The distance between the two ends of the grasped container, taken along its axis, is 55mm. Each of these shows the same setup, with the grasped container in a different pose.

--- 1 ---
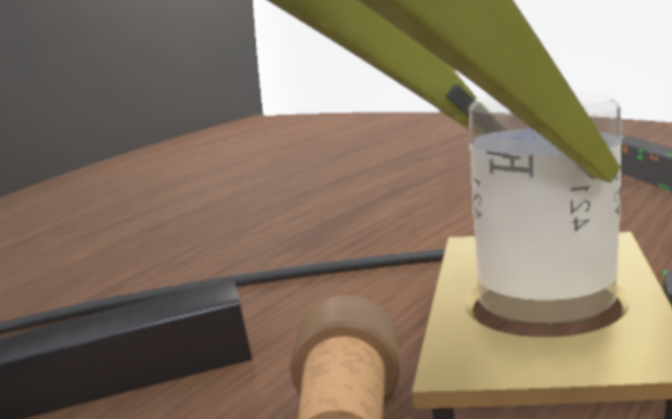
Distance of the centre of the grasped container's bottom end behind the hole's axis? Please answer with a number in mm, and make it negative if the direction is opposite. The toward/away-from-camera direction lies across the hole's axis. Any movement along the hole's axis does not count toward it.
0
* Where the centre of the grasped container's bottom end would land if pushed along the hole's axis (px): x=547, y=299

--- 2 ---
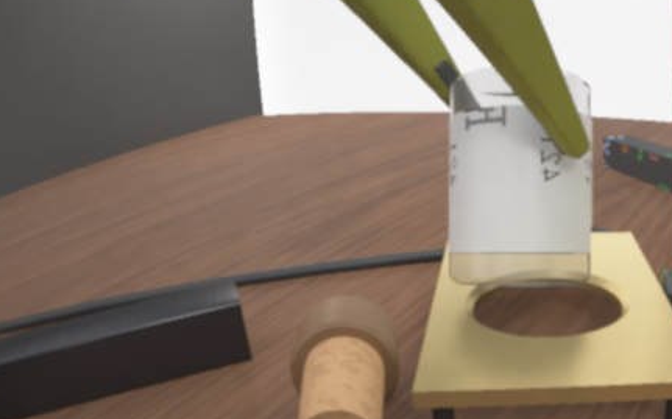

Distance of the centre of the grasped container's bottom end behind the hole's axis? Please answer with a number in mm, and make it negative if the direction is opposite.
-3
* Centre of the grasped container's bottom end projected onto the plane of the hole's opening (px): x=520, y=304

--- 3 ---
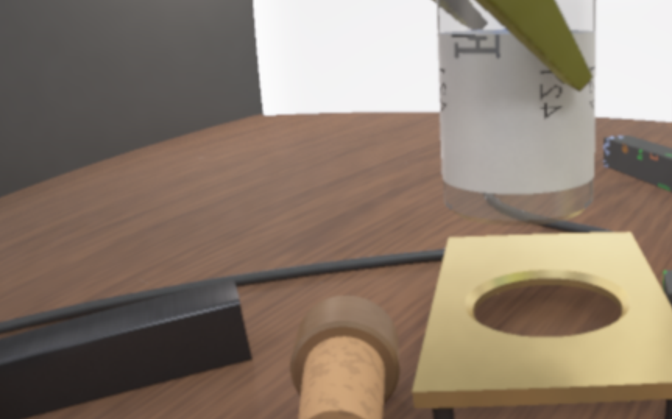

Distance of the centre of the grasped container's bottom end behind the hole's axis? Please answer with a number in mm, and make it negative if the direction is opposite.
-3
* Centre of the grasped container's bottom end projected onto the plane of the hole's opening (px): x=521, y=304

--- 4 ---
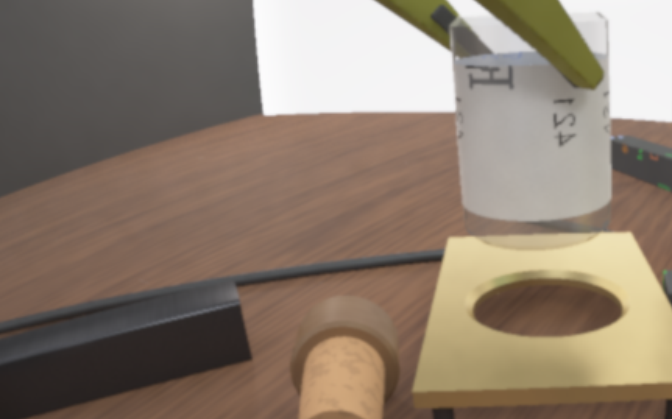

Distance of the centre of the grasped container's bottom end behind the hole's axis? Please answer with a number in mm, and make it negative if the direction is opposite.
-1
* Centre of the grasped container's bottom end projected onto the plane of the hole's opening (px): x=539, y=301
